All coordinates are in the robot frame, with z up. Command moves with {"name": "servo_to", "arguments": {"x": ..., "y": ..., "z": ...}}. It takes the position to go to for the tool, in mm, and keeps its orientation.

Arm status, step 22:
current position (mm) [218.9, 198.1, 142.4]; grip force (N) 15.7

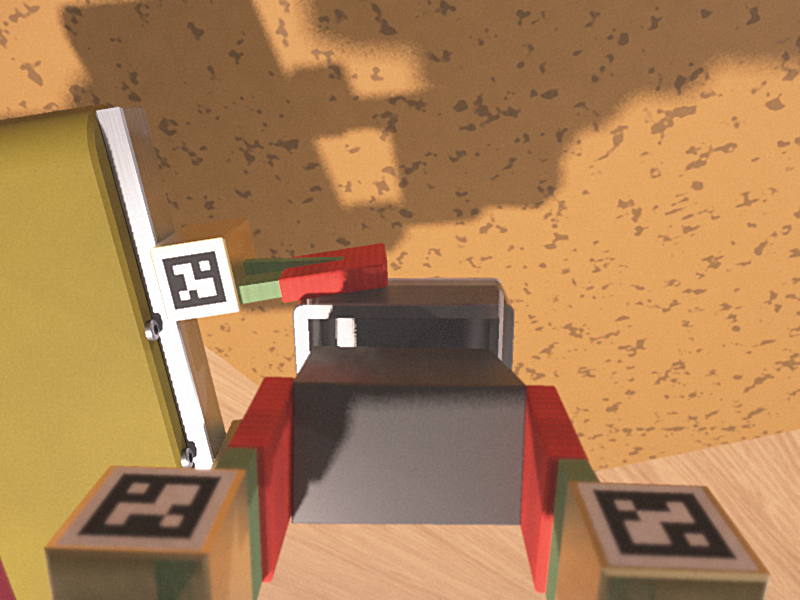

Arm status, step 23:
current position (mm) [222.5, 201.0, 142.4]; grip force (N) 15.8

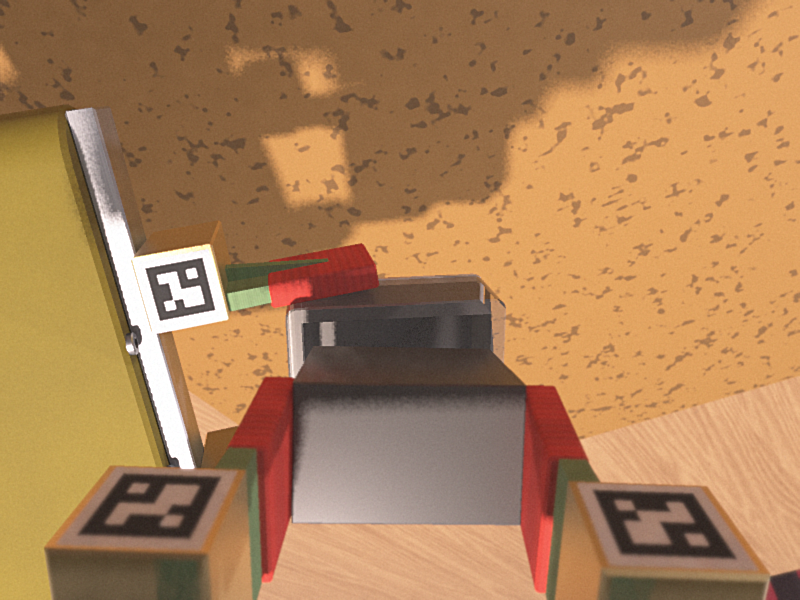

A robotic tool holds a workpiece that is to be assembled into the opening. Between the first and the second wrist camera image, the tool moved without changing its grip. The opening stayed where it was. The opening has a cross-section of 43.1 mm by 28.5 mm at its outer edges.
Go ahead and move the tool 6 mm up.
{"name": "servo_to", "arguments": {"x": 222.5, "y": 201.0, "z": 148.4}}
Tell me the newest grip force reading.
15.8 N
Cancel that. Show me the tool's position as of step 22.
[218.9, 198.1, 142.4]
